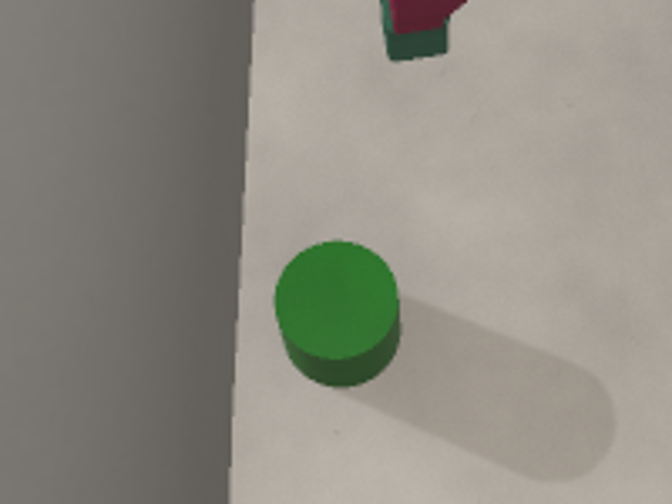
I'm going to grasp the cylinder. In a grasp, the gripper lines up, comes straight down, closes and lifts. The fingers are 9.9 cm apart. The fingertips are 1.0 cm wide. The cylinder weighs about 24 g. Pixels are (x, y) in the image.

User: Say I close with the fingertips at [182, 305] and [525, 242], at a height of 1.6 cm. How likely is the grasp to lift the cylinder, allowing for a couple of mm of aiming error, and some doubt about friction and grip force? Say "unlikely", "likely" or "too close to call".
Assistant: too close to call
